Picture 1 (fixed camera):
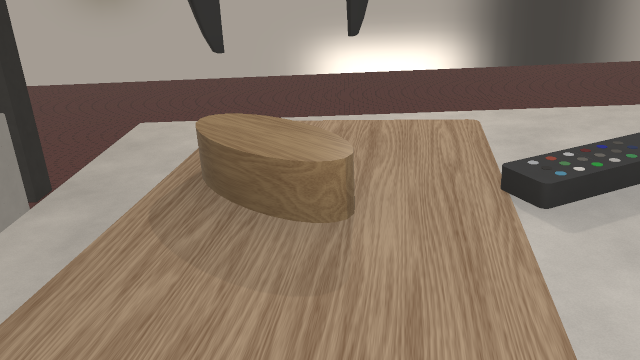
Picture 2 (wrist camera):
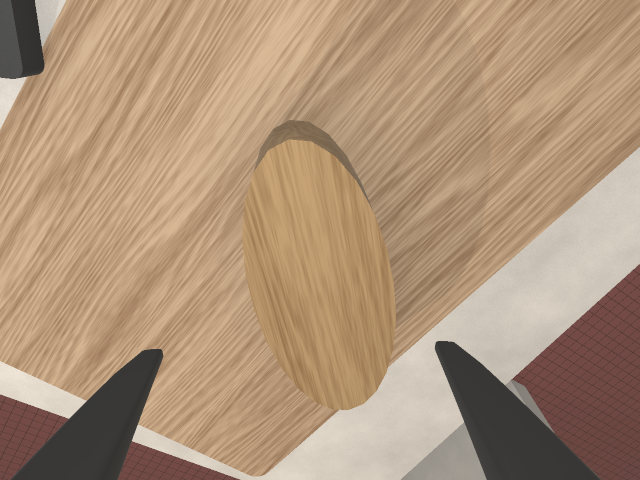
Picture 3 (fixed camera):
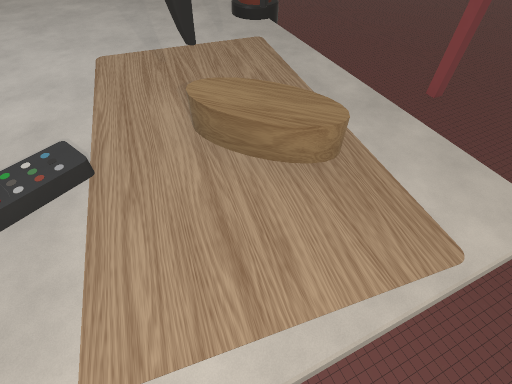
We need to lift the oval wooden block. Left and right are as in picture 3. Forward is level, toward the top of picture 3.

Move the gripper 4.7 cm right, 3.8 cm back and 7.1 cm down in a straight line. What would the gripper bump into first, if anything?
The oval wooden block
